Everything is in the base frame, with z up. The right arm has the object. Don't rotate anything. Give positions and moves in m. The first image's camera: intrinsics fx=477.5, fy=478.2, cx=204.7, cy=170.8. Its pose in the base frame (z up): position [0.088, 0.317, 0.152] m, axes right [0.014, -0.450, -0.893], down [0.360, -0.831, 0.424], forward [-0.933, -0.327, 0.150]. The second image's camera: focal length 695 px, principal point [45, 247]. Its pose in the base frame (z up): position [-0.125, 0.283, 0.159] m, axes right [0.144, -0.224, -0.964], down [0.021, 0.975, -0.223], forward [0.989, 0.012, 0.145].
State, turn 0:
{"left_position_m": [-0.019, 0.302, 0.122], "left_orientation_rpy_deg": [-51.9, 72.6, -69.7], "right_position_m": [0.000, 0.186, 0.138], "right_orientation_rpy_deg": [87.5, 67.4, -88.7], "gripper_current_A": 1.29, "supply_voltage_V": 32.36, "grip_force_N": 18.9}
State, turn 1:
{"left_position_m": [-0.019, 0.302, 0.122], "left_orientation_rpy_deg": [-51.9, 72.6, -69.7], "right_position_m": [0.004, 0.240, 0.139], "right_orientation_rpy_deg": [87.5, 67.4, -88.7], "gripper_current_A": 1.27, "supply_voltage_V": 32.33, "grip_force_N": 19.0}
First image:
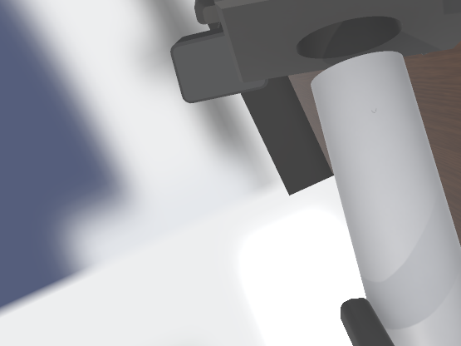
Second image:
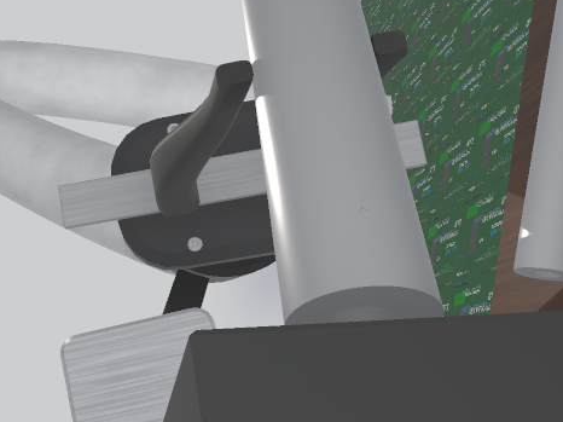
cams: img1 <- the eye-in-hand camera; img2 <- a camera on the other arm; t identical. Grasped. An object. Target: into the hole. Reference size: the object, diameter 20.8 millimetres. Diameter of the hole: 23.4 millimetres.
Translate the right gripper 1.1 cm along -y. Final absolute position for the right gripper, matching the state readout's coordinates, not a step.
[0.004, 0.229, 0.139]

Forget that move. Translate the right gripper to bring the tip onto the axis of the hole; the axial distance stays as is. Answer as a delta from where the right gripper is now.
[0.002, 0.001, 0.001]
